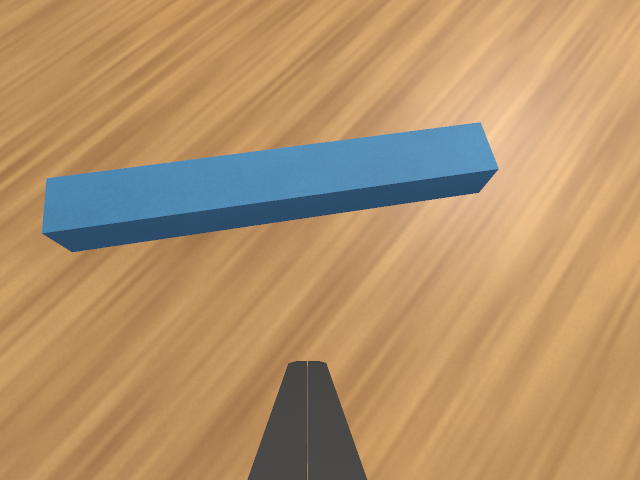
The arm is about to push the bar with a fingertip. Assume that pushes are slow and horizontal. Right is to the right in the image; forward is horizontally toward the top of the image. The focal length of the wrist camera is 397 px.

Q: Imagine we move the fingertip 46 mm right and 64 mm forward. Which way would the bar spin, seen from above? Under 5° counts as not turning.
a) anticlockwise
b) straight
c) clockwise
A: a

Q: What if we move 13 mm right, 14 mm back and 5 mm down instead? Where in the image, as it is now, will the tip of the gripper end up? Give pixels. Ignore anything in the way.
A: [360, 435]

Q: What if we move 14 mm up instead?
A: [307, 369]
